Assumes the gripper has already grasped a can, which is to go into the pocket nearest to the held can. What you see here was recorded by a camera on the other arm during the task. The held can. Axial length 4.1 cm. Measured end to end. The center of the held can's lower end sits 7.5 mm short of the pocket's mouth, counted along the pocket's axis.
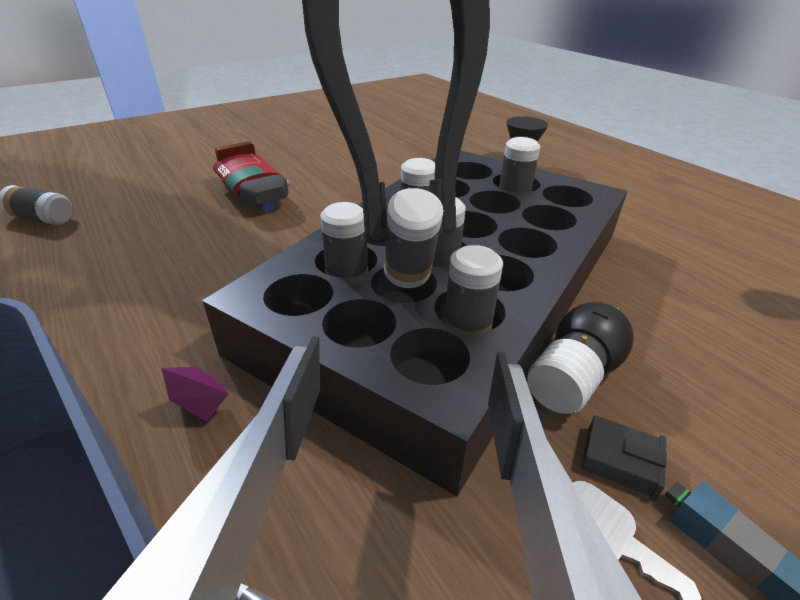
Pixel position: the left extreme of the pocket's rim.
[370, 281]

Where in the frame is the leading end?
[407, 271]

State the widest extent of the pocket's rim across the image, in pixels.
66

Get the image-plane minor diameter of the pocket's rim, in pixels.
39

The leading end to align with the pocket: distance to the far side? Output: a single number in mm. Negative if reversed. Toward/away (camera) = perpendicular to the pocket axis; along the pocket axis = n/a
1.8

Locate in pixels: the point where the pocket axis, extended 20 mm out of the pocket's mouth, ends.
[405, 243]

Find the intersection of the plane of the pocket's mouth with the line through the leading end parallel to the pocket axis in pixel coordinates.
[406, 284]

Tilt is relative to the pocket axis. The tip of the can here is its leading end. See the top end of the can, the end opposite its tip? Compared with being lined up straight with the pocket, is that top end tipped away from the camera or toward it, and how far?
Toward the camera, 20 degrees.

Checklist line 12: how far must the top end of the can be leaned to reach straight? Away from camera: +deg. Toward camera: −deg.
20°

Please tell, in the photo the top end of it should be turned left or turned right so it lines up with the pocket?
left

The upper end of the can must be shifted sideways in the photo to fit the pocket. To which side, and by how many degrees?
Left, 3°

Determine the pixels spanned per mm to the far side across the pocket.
1.3

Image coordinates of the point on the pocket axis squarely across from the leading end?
[404, 268]

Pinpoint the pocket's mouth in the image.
[403, 282]

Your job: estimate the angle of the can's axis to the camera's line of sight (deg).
35

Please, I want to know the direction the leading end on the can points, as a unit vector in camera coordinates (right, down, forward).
[-0.07, 0.52, 0.85]
